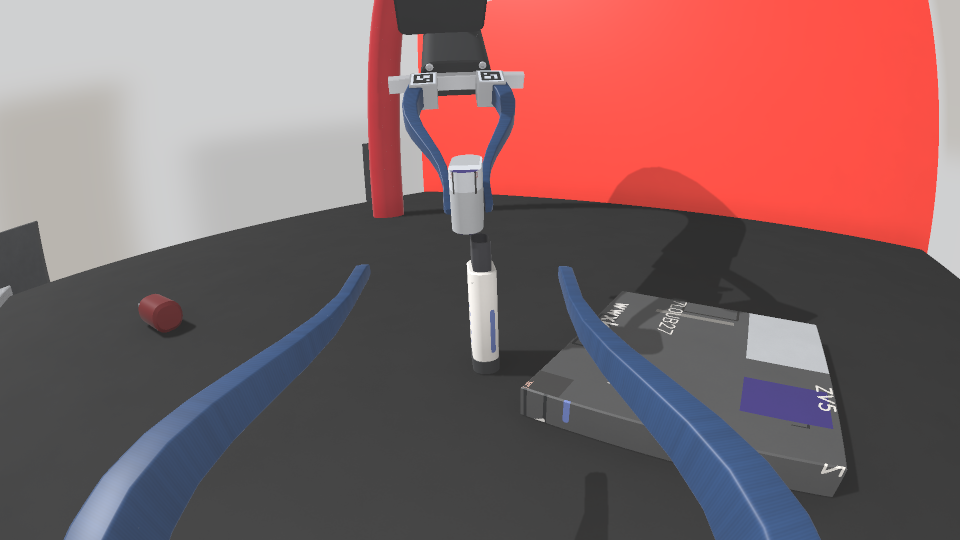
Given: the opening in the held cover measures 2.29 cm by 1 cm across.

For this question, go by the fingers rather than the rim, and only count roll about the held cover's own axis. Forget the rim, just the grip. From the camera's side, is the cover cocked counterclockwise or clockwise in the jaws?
clockwise

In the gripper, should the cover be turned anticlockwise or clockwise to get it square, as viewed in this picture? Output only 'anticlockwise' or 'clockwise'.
anticlockwise

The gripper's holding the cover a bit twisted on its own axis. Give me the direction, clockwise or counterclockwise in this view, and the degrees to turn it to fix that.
Counterclockwise, 7°

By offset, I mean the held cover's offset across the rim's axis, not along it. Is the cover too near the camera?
No

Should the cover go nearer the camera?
Yes

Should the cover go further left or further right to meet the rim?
right

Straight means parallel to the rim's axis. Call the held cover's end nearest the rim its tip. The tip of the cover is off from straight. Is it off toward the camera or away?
away

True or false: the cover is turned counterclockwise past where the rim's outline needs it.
False

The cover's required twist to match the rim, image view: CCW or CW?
CCW

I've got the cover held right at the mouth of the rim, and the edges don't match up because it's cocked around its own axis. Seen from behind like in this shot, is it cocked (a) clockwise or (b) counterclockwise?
a
